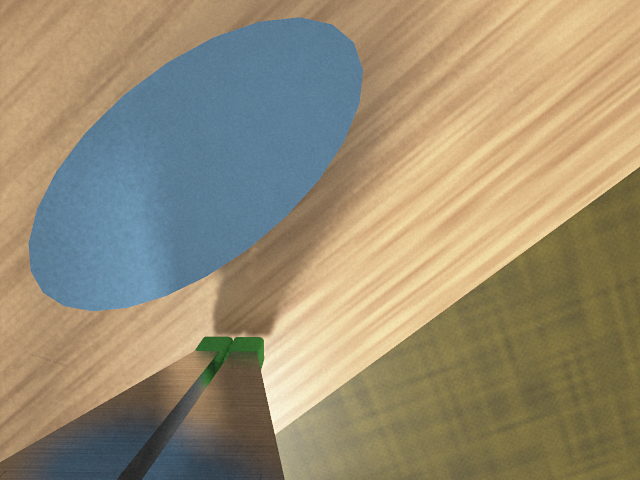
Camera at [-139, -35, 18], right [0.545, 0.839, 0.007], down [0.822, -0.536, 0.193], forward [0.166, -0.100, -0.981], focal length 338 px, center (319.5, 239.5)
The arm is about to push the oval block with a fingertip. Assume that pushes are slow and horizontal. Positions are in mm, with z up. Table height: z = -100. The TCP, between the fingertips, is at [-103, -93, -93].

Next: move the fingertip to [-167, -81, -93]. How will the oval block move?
It slides, and turns clockwise by about 40° (seen from above).
